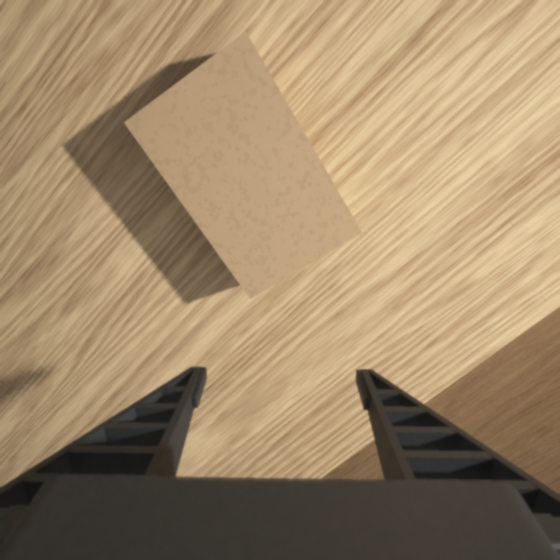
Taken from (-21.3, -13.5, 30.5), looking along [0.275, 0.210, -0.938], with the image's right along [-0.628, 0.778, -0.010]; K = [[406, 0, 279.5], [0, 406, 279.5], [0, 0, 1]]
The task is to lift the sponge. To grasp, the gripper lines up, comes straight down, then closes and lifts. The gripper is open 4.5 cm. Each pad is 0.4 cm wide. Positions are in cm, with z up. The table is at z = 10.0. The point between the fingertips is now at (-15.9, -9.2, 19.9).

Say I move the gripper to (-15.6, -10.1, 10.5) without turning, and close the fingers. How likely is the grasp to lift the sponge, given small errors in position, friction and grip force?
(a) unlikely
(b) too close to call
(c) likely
a

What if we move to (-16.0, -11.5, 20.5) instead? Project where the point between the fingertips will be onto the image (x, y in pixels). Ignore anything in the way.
(217, 336)

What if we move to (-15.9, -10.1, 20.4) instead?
(256, 364)

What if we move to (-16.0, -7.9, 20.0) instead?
(316, 393)

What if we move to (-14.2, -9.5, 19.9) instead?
(240, 403)

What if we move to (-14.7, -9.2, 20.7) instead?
(256, 413)

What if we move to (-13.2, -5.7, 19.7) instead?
(310, 475)

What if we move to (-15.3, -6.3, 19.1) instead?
(334, 416)

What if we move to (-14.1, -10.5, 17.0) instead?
(224, 342)
